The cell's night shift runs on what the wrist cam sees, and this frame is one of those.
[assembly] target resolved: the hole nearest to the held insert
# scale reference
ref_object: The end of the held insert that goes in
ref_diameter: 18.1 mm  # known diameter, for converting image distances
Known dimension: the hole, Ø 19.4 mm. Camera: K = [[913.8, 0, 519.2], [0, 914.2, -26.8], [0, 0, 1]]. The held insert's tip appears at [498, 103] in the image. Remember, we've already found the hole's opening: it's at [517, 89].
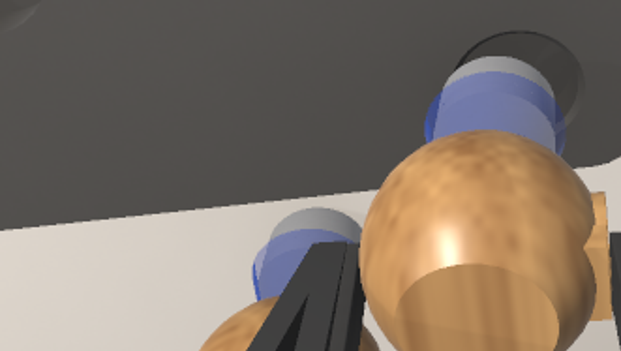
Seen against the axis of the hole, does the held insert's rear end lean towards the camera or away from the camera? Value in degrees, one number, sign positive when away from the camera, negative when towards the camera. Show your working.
If it were straight, the held insert would be seen about 33° from end-on
It's seen about 33° from end-on
Its rear end leans 33 - 33 = 0°
Answer: 0
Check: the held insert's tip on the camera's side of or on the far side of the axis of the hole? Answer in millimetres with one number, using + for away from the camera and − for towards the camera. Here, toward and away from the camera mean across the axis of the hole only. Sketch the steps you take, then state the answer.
Tip at [498, 103], hole at [517, 89]
Gap along the axis ≈ 0.9 mm
Pushed straight in, it lands at [498, 100]
Its miss has a component of 8.5 px away from the camera
Scale that way ≈ 5.35 px/mm
Offset = 8.5 / 5.35 = 1.6 mm
Answer: 1.6
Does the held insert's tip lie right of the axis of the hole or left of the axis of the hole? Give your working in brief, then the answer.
Tip at [498, 103], hole at [517, 89]
Gap along the axis ≈ 0.9 mm
Pushed straight in, it lands at [498, 100]
Its miss has a component of 20.7 px left
Scale that way ≈ 6.31 px/mm
Offset = 20.7 / 6.31 = 3.3 mm
Answer: Left
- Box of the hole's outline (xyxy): [456, 36, 578, 140]
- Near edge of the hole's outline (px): [514, 36]
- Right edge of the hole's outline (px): [578, 85]
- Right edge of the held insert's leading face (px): [552, 101]
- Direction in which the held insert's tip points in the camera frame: [0.03, -0.42, 0.91]
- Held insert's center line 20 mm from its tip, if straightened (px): [502, 182]
